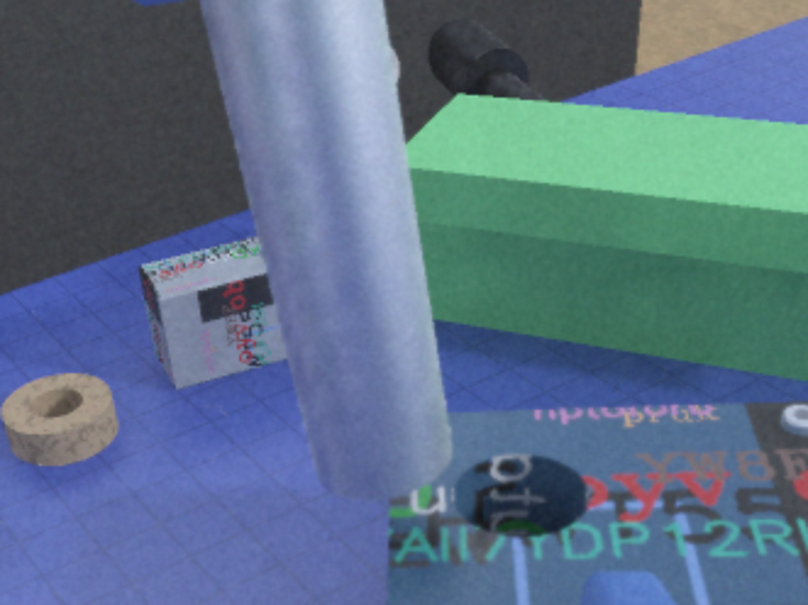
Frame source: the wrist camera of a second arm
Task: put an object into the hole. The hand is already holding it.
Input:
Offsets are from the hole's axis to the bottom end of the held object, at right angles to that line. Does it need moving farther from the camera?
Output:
Yes.

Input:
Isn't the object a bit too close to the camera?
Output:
Yes

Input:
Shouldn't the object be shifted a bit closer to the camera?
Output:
No

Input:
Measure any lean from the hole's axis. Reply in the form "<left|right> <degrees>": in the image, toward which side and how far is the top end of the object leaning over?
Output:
left 7

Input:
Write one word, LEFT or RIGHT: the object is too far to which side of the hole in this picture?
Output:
LEFT

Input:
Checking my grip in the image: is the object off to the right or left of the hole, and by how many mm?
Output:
Left, 17.5 mm

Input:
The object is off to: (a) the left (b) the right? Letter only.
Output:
a
